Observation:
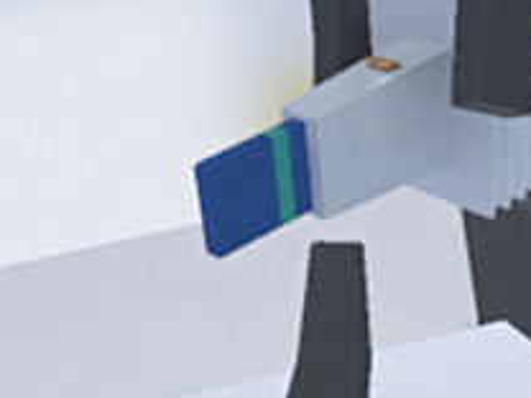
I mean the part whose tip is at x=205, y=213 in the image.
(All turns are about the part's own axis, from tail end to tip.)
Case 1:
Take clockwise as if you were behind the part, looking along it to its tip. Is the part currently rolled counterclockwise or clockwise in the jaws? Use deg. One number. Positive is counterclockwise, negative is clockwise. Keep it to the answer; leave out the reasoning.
+21
